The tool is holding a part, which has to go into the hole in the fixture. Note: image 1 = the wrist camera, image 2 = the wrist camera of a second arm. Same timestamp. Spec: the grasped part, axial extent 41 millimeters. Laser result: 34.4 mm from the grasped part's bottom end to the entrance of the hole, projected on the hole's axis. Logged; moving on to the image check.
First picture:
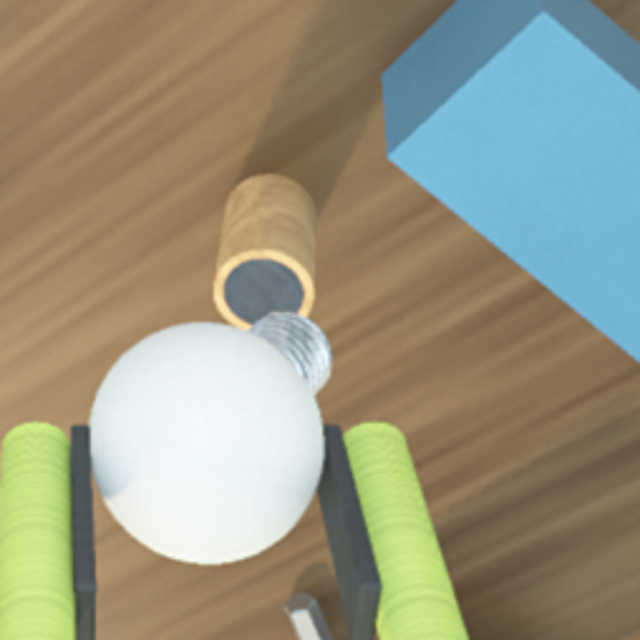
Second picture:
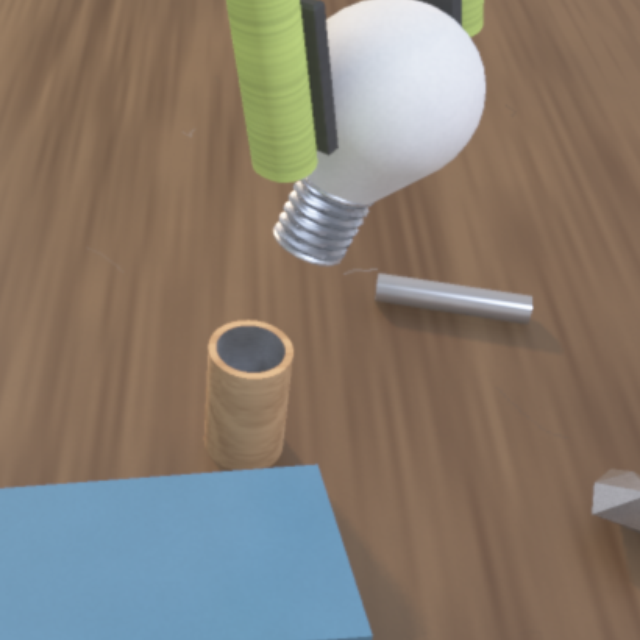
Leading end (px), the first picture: (291, 351)
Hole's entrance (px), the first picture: (263, 293)
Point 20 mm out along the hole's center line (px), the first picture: (256, 365)
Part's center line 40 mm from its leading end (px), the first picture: (158, 488)
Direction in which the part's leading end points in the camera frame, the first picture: [0.50, -0.23, 0.83]
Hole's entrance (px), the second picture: (250, 348)
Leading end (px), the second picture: (306, 246)
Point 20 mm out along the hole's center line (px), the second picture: (257, 266)
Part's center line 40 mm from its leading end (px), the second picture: (424, 15)
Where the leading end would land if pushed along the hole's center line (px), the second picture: (289, 397)
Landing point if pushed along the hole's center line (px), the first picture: (297, 224)

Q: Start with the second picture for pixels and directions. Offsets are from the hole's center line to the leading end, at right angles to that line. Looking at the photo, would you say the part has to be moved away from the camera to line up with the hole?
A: Yes

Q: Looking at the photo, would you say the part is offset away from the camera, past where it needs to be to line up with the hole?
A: No

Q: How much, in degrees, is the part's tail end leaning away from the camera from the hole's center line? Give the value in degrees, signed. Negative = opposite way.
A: 11

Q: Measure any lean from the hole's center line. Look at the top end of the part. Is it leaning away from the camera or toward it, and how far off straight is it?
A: Away from the camera, 11 degrees

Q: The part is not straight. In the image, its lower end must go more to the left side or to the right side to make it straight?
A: right

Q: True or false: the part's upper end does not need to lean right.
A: true

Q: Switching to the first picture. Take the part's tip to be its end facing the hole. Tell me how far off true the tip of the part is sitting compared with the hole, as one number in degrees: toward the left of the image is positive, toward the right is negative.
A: -20°

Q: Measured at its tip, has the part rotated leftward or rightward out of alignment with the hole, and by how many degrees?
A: Rightward, 20°
